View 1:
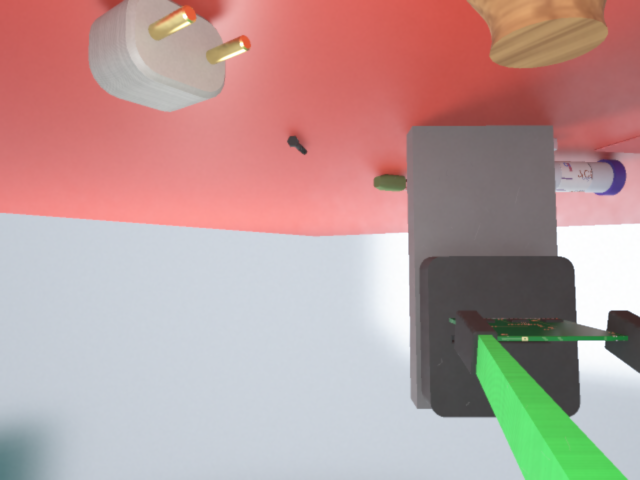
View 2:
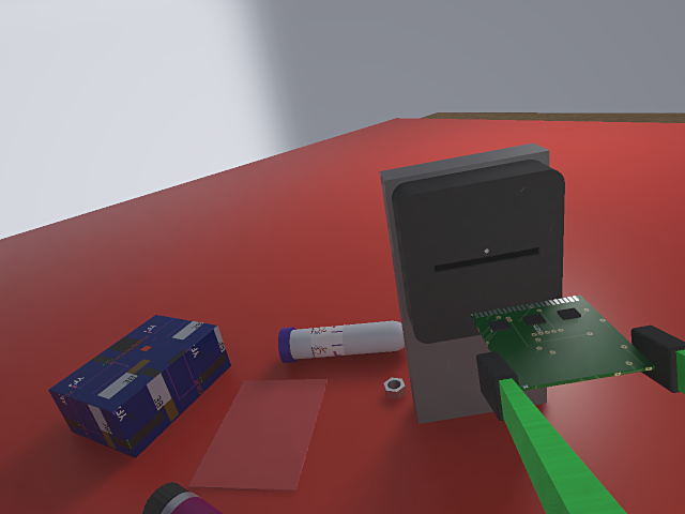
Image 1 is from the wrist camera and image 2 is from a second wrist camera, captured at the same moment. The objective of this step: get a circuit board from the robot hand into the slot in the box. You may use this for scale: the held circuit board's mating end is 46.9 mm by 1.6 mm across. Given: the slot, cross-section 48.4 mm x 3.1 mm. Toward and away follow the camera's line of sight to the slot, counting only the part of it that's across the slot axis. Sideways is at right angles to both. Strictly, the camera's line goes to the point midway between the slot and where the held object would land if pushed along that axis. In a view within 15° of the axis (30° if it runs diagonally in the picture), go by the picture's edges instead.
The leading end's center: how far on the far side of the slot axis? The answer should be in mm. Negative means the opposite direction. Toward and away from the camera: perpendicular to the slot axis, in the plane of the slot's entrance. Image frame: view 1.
-12
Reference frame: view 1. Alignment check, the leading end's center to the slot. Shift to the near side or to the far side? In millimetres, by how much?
Far side, 12 mm
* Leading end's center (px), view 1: (502, 319)
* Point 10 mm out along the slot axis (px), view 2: (494, 269)
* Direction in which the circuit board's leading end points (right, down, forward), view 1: [0.01, 0.07, 1.00]
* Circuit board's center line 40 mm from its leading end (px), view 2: (570, 363)
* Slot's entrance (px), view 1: (501, 339)
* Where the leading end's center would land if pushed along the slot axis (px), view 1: (483, 313)
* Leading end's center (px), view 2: (525, 305)
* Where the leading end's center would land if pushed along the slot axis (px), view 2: (505, 280)
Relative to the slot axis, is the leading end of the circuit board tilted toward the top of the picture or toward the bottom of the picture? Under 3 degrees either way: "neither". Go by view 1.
neither
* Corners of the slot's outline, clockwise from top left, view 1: (452, 336), (550, 335), (550, 342), (452, 342)
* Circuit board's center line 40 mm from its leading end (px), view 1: (546, 334)
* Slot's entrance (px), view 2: (486, 260)
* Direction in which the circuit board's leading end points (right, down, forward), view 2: [-0.04, -0.41, 0.91]
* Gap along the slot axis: 23 mm
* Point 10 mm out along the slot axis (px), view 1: (509, 342)
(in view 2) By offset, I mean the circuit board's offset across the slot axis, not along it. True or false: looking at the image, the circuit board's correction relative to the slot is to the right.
False
